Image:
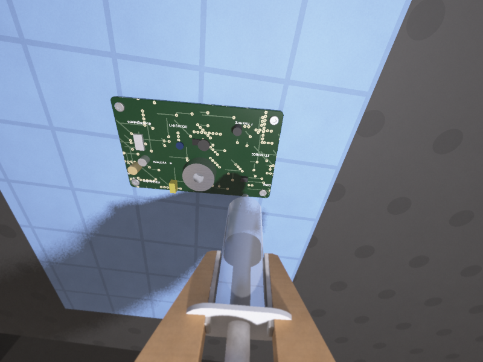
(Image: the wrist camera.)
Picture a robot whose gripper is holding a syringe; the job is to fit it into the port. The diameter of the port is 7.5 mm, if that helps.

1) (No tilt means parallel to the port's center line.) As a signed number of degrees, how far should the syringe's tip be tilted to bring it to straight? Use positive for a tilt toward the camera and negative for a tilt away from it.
-3°
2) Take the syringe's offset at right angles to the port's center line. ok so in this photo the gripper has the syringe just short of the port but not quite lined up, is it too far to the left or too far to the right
too far to the right
